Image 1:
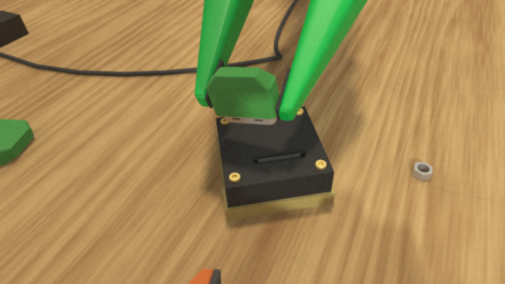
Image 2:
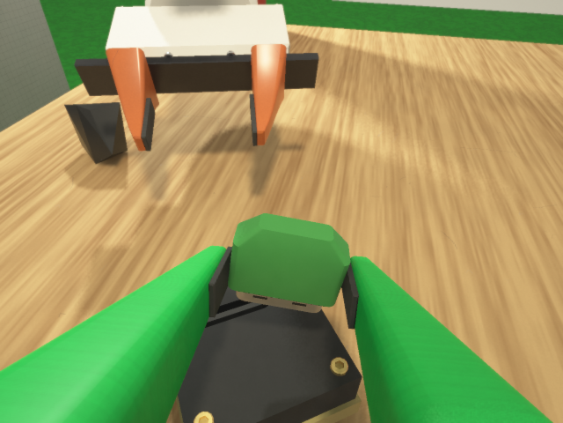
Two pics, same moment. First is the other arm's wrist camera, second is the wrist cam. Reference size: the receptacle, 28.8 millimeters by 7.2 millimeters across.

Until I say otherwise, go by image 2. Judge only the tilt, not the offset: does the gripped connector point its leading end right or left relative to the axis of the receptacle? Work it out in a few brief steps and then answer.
Leading end at (278, 299)
30 mm back along its center line: (296, 227)
If it were straight, that would be at (280, 231)
The difference has a component of 16.6 px right
At about 3.55 px/mm, that's 16.6 / 3.55 = 4.7 mm
Its top leans asin(4.7 / 30) = 9° that way, so its leading end points left
=> left

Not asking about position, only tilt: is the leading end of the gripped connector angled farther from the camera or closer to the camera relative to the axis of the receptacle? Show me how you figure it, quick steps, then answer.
Leading end at (278, 299)
30 mm back along its center line: (296, 227)
If it were straight, that would be at (280, 231)
The difference has a component of 4.5 px farther from the camera
At about 2.42 px/mm, that's 4.5 / 2.42 = 1.9 mm
Its top leans asin(1.9 / 30) = 4° that way, so its leading end points closer to the camera
=> closer

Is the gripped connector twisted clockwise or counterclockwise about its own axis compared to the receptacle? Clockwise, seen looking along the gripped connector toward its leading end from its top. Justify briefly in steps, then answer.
Across its leading end, its midline runs from (236, 291) to (321, 306)
Matched to the receptacle, that would run from (237, 308) to (316, 291)
So it's rolled about 28° clockwise
=> clockwise

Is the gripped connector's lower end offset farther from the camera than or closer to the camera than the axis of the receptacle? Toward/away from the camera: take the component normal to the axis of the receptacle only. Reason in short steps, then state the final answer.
Image 2: leading end at (278, 299), receptacle at (232, 310)
Image 1: leading end at (250, 119), receptacle at (279, 156)
Let g be the gap along the axis, d the offset away from image 2's camera, and s the offset to the right in image 2
s ≈ 16.1 mm
In image 2 it looks 1.4 mm out along the axis: 0.59 g + 0.8 d - 0.08 s = 1.4
In image 1 it looks 19.3 mm out along the axis: 0.71 g - 0.7 d + 0.07 s = 19.3
Solving: g = 16.7 mm, d = -9.0 mm
=> closer

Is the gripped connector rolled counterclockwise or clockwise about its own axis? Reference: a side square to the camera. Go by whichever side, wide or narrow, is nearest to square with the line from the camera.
counterclockwise
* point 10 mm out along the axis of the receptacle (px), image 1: (279, 142)
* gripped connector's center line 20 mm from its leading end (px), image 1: (242, 89)
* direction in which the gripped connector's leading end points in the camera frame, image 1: [0.20, 0.70, 0.69]
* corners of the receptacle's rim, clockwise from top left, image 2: (192, 314), (265, 291), (272, 305), (197, 330)
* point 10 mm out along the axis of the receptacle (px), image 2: (231, 292)
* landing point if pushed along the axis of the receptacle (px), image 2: (278, 328)
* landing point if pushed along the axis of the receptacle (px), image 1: (252, 142)

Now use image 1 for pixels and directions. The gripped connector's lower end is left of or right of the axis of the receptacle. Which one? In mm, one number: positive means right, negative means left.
-14.6

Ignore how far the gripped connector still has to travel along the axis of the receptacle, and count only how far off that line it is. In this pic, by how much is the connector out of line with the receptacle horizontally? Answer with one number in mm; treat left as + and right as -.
+14.6 mm
